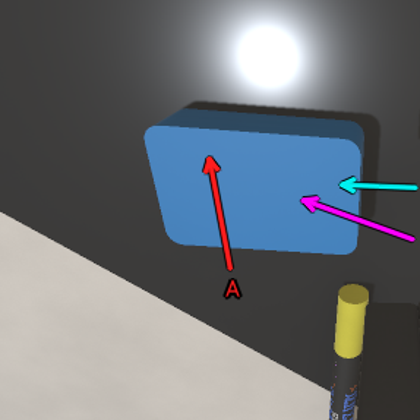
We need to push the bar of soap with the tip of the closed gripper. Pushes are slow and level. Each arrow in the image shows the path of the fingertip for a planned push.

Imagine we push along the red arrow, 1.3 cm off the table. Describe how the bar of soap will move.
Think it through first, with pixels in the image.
The push goes from [230, 268] to [209, 159].
In the image, it goes mostly up.
The center of mass is at [265, 183].
The push's line passes left of the center of mass.
Pushing up, left of the center of mass, turns it clockwise.
Answer: It slides, and turns clockwise by about 35° (seen from above).
